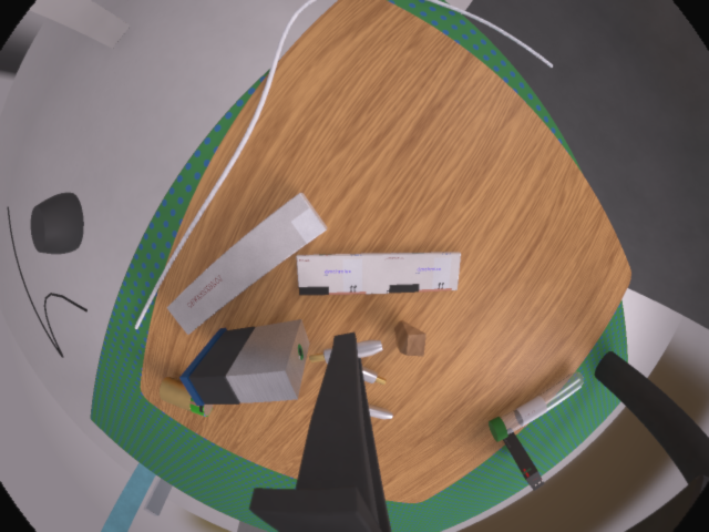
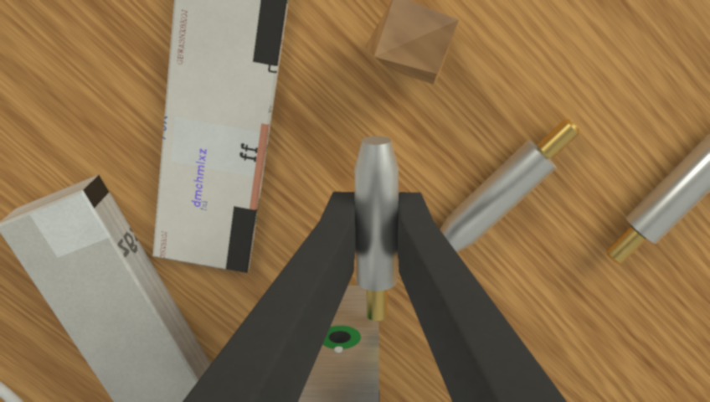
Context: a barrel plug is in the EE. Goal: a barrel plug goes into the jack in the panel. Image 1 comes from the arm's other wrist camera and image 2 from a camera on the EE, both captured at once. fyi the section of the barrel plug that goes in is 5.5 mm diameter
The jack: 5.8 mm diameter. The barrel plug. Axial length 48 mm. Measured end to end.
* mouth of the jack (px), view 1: (300, 352)
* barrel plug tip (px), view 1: (310, 359)
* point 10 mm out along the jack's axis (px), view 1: (315, 349)
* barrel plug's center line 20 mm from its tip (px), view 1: (339, 353)
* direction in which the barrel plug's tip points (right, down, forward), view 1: [-0.98, 0.22, 0.01]
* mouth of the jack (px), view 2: (339, 337)
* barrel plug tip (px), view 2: (376, 317)
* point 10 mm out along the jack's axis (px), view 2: (339, 303)
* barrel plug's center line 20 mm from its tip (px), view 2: (376, 248)
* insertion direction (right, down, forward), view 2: [0.01, 0.92, 0.39]
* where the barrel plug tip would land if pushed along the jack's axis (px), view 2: (376, 328)
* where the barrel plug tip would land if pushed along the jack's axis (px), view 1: (305, 359)
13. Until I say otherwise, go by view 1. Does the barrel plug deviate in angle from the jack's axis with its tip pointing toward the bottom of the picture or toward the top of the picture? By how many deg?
0.7° down
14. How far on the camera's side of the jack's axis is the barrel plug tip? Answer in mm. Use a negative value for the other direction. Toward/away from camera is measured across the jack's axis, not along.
-9
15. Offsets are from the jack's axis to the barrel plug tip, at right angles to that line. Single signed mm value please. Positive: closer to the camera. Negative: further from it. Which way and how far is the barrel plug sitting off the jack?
-9
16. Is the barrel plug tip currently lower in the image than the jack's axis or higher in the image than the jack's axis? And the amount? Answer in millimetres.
6 mm lower
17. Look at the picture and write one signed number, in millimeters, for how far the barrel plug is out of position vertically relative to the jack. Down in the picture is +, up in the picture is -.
+6 mm
